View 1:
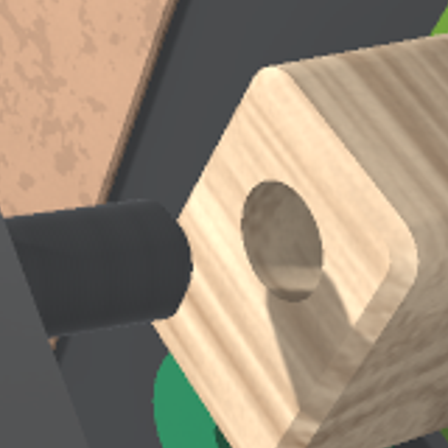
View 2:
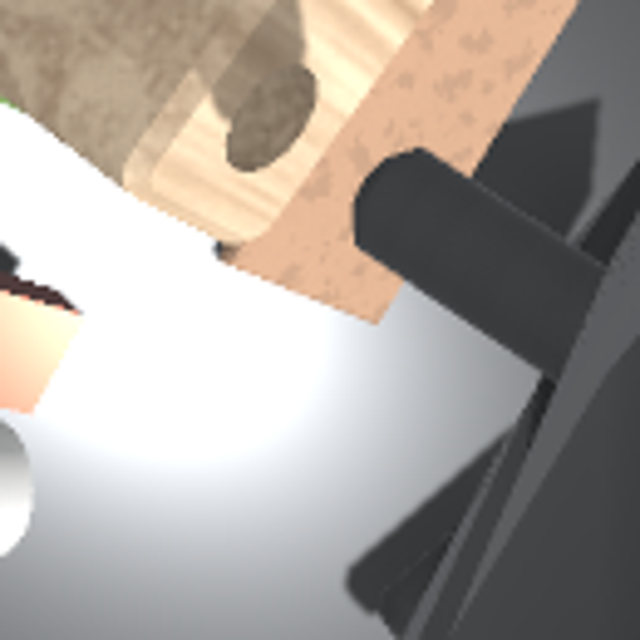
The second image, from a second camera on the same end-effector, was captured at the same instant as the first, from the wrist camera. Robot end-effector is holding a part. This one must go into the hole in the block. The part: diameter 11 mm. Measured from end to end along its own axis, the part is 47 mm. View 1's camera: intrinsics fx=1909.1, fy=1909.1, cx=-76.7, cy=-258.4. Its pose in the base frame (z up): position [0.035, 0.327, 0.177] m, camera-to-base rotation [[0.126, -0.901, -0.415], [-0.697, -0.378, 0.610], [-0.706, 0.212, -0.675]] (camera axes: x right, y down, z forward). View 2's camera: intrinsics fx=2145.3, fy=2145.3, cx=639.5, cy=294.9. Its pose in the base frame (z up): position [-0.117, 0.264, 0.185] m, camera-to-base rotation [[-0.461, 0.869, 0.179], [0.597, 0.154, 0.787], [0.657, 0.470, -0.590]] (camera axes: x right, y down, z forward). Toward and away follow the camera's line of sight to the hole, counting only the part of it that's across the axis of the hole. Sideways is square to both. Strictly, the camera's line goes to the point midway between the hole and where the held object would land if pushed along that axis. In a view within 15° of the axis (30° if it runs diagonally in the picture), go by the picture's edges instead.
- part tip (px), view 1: (171, 255)
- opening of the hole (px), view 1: (281, 240)
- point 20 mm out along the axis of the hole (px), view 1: (114, 282)
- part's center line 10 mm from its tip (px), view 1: (78, 269)
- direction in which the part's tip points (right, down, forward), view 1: [0.91, -0.02, 0.42]
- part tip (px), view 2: (376, 188)
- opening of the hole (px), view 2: (272, 119)
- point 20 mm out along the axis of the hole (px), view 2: (429, 235)
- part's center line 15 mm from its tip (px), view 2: (507, 275)
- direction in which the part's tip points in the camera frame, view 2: [-0.81, -0.53, 0.25]
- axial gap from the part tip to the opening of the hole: 12.1 mm
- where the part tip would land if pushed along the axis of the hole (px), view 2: (282, 119)
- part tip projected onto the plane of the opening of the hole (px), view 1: (270, 231)
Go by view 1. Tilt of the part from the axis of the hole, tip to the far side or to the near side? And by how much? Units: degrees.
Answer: 6° to the near side
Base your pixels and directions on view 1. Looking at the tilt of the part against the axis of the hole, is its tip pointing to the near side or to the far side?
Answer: near side
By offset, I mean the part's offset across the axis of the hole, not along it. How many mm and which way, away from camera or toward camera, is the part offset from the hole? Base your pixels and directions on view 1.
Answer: 1.2 mm away from the camera.
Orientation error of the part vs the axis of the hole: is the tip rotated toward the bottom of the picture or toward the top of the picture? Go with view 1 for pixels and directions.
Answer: down
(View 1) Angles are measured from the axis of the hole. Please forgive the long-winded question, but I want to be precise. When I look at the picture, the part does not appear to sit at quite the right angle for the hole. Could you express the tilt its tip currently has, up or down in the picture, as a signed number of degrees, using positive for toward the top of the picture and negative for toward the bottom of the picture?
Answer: -4°
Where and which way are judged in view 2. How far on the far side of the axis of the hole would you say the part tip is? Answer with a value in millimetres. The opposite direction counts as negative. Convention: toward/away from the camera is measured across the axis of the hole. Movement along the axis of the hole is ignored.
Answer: 1.5
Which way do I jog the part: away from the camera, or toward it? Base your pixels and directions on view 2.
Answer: toward
